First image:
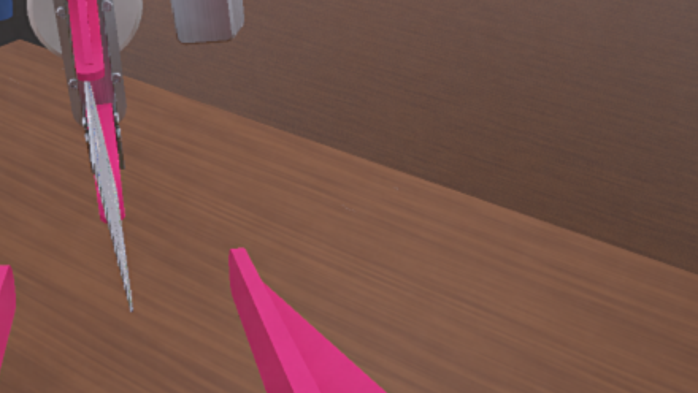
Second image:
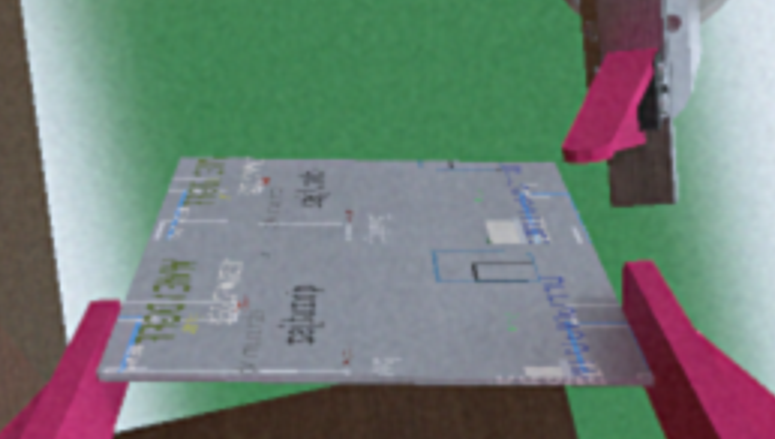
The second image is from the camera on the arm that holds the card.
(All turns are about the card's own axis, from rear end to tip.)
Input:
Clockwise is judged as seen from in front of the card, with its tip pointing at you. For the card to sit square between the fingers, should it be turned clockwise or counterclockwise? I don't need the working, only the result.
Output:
Clockwise
